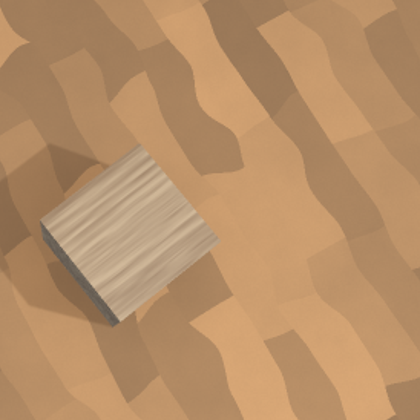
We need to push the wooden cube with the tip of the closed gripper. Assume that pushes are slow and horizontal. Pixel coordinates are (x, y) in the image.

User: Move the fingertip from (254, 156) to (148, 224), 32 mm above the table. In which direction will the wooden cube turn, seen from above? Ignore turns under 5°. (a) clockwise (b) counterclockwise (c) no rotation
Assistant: c
